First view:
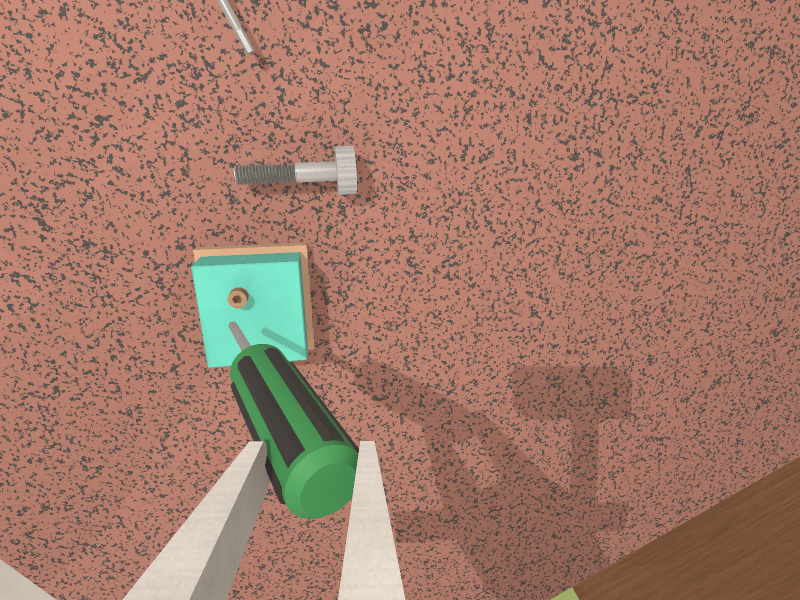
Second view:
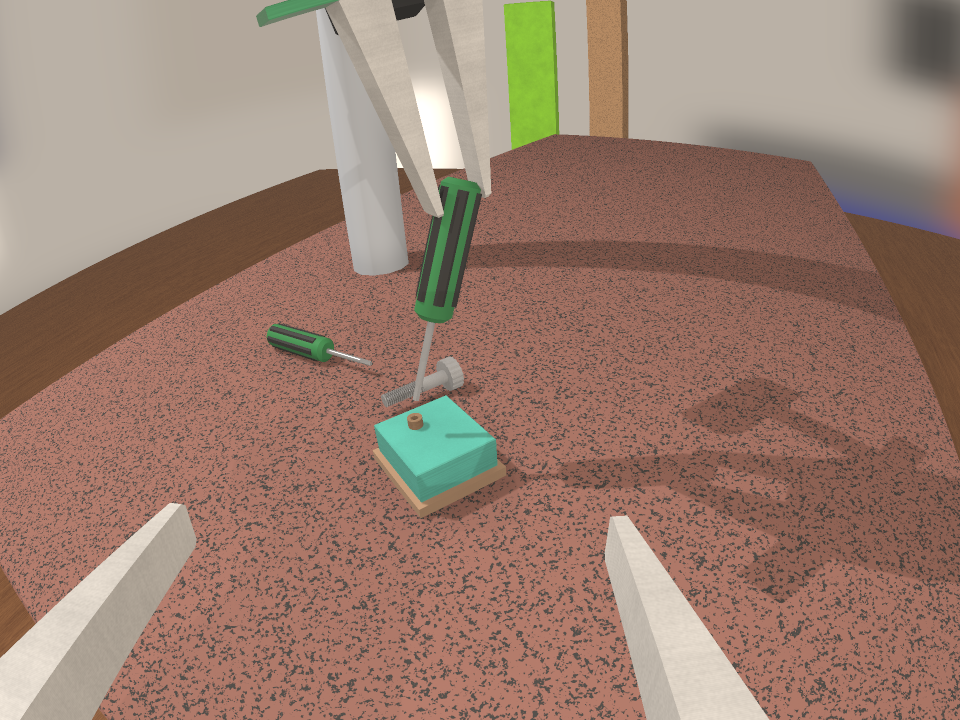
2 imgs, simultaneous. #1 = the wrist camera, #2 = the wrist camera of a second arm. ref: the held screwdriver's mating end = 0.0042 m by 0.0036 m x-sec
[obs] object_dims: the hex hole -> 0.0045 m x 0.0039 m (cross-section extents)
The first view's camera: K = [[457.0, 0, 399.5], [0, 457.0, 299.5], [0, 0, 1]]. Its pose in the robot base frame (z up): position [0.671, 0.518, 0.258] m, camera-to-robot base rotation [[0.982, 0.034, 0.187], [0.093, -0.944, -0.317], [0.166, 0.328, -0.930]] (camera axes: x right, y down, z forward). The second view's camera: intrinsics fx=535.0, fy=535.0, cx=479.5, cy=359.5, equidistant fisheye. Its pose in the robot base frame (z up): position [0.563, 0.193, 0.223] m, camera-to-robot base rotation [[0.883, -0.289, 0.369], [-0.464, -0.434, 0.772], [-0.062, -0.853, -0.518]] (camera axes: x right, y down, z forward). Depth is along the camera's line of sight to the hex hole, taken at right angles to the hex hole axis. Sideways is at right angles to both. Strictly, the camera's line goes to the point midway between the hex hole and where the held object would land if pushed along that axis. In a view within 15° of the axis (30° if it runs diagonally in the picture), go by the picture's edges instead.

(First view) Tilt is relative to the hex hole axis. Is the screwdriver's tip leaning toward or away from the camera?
It's leaning away from the camera.

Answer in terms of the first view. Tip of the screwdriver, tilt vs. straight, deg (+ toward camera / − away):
-11°

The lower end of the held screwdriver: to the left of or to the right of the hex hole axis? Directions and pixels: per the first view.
Right

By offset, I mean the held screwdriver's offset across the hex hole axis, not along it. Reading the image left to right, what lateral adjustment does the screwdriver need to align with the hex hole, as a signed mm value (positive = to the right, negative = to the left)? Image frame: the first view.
-3.1 mm

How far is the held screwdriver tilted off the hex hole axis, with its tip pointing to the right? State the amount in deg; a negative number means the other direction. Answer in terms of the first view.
-17

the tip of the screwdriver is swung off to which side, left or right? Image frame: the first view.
left

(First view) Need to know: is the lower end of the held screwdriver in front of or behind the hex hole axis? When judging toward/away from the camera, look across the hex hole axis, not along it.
Behind

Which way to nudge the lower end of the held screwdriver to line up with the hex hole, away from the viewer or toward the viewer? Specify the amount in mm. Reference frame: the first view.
5.9 mm toward

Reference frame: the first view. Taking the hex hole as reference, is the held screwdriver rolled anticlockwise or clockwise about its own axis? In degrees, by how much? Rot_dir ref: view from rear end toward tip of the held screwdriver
Can't tell exactly from this view: probably between 21° clockwise and 9° anticlockwise. I'd look again from closer, or from another side.
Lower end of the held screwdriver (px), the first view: (232, 325)
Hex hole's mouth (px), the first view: (237, 299)
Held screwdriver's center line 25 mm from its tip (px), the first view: (243, 344)
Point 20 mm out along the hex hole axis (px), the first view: (229, 314)
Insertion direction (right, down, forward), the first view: [-0.17, -0.33, 0.93]
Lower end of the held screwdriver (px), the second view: (415, 399)
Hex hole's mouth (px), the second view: (414, 417)
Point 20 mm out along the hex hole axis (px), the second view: (409, 389)
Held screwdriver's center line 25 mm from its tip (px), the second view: (423, 359)
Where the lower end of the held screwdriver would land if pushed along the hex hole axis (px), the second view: (419, 423)
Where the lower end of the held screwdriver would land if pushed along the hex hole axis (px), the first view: (238, 312)

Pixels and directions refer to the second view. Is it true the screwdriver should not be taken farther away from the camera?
No

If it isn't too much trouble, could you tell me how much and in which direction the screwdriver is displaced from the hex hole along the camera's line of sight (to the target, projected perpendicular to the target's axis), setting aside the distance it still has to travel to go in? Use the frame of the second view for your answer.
6.3 mm toward the camera
